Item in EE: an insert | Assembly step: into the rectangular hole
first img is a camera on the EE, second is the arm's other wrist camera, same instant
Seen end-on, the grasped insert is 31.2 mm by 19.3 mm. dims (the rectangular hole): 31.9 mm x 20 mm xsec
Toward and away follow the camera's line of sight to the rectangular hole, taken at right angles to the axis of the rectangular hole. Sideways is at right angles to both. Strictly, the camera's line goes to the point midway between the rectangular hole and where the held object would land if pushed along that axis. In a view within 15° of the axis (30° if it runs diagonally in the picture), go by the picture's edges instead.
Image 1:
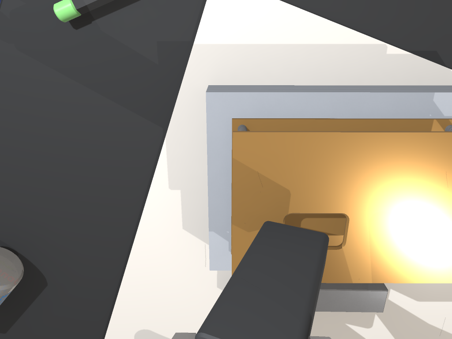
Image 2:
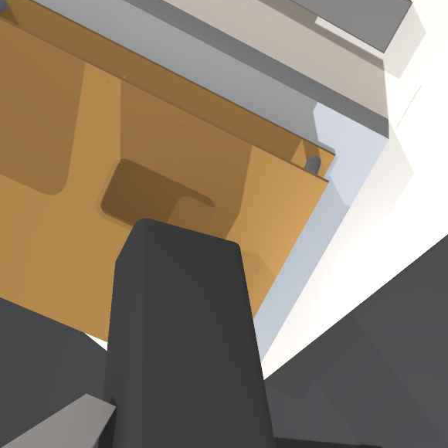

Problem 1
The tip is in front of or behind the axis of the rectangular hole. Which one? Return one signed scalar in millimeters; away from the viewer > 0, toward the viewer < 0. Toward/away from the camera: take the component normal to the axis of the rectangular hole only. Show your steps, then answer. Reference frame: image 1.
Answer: Image 1: tip at [293, 243], rectangular hole at [315, 231]
Image 2: tip at [179, 254], rectangular hole at [156, 207]
Let g be the gap along the axis, d the offset away from image 1's camera, and s the offset to the right in image 1
s ≈ -11.9 mm
In image 1 it looks 1.5 mm out along the axis: 0.56 g + 0.82 d + 0.05 s = 1.5
In image 2 it looks 6.3 mm out along the axis: 0.51 g - 0.69 d + 0.52 s = 6.3
Solving: g = 14.5 mm, d = -7.4 mm
Final answer: -7.4
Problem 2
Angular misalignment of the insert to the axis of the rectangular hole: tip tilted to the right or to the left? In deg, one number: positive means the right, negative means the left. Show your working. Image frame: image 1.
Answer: Tip at [293, 243]
50 mm back along its center line: [266, 314]
If it were straight, that would be at [319, 325]
The difference has a component of 46.6 px to the left
At about 2.86 px/mm, that's 46.6 / 2.86 = 16.3 mm
Its rear end leans asin(16.3 / 50) = 19° that way, so its tip points to the right
Final answer: +19
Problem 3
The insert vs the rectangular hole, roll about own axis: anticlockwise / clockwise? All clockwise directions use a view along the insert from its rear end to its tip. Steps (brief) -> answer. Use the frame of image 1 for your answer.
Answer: Across its tip, its midline runs from [264, 236] to [325, 250]
Matched to the rectangular hole, that would run from [264, 237] to [325, 250]
So it's rolled about 2° clockwise
Final answer: Clockwise
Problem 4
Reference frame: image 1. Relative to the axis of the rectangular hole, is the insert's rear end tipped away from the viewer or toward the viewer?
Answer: Toward
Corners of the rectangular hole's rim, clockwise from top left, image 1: [285, 214], [348, 214], [343, 248], [283, 248]
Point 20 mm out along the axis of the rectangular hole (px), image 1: [325, 254]
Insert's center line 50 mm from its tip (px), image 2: [185, 392]
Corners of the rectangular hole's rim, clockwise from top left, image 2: [119, 157], [216, 204], [191, 255], [95, 211]
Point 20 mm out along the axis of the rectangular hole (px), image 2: [130, 236]
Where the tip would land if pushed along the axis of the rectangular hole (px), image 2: [194, 233]
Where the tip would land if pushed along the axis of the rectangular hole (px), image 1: [288, 227]
